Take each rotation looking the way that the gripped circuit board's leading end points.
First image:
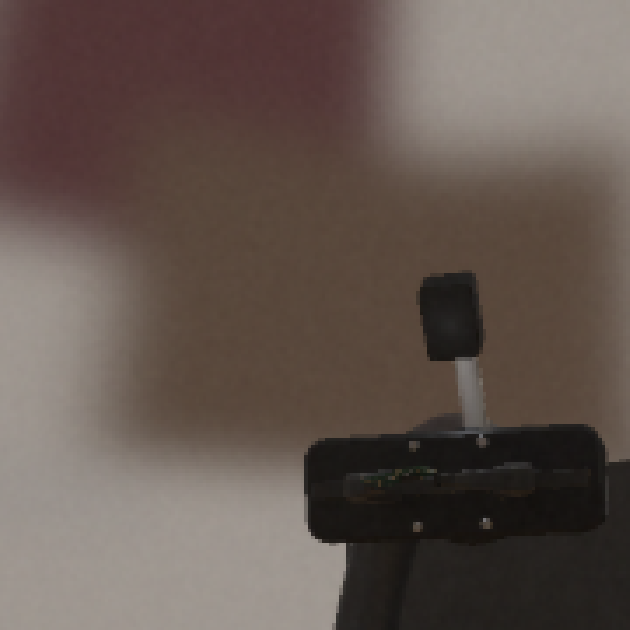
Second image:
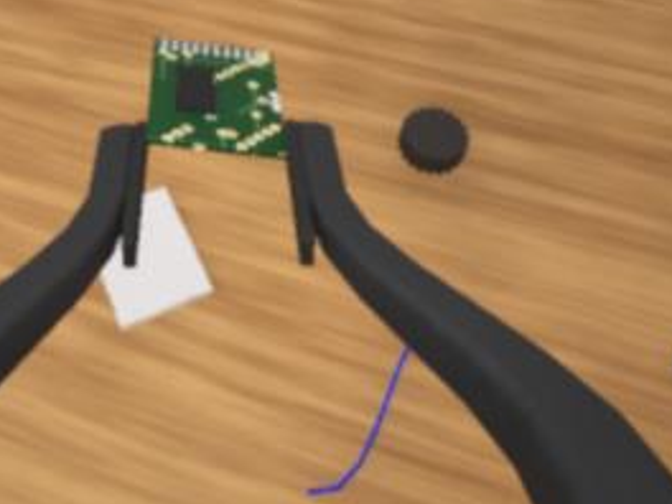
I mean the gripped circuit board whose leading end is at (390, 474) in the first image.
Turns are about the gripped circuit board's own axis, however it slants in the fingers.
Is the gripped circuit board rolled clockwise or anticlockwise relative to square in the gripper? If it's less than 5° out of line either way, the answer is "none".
clockwise
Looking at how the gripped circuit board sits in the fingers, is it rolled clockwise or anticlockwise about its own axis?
clockwise
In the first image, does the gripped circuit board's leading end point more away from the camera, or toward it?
toward
